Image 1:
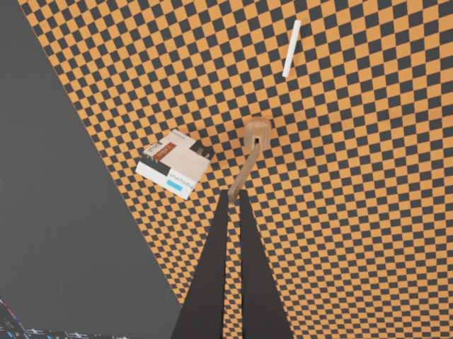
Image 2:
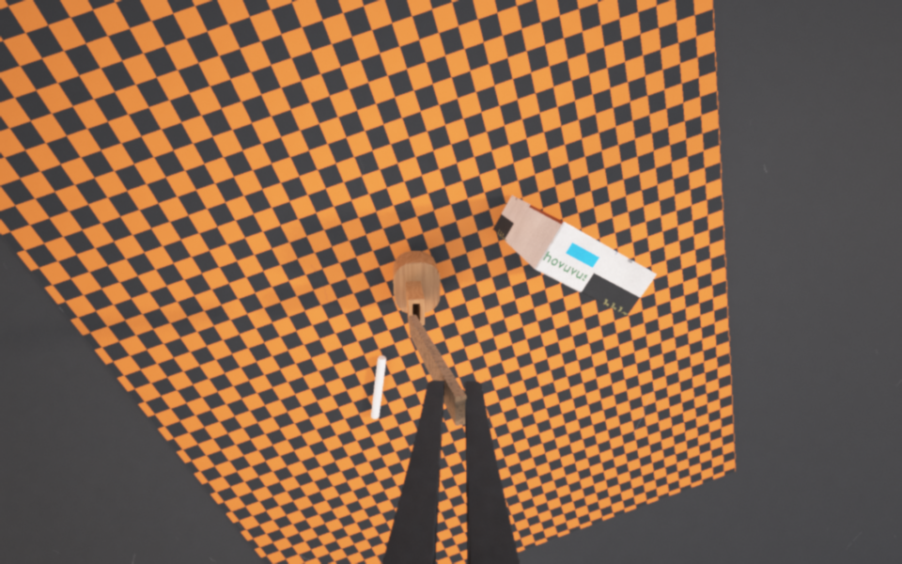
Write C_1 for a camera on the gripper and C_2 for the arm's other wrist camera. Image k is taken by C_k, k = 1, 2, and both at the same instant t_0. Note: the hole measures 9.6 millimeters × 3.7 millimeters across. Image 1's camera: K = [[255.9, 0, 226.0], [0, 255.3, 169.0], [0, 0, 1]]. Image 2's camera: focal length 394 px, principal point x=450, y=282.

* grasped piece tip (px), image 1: x=258, y=148
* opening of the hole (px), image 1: x=256, y=143
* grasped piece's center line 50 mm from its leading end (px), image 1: x=240, y=180
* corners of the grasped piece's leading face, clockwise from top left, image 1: x=256, y=143, x=260, y=143, x=260, y=154, x=256, y=153
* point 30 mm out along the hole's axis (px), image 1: x=253, y=156
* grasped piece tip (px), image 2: x=412, y=325
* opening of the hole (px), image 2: x=416, y=312
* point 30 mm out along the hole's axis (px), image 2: x=421, y=344
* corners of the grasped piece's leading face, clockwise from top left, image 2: x=408, y=315, x=416, y=314, x=417, y=334, x=409, y=335
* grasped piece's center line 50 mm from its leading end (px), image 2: x=442, y=378
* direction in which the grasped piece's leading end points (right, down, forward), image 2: [-0.28, -0.25, 0.93]
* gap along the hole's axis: 12.5 mm
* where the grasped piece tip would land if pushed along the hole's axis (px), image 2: x=411, y=313
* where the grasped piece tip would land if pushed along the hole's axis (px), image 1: x=259, y=143
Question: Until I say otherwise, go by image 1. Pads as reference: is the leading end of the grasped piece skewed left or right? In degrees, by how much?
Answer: right, 18 degrees
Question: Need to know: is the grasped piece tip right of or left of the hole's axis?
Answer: right
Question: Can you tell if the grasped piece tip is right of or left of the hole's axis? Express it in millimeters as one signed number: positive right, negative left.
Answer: 2.3
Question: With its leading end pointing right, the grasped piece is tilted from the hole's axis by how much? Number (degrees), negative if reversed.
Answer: 7
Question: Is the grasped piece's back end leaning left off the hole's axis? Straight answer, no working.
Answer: yes
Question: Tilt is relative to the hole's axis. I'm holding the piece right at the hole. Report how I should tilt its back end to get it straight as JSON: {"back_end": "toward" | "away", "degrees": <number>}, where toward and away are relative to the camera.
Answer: {"back_end": "toward", "degrees": 7}
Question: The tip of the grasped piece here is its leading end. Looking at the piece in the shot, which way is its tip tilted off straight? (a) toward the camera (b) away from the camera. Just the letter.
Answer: a
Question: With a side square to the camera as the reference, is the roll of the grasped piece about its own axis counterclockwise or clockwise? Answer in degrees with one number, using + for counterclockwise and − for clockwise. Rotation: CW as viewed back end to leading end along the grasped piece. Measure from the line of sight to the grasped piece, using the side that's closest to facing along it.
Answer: 24
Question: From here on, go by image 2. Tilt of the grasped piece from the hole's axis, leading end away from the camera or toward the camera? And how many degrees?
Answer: away, 5 degrees
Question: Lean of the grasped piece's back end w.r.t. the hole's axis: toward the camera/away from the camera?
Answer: toward
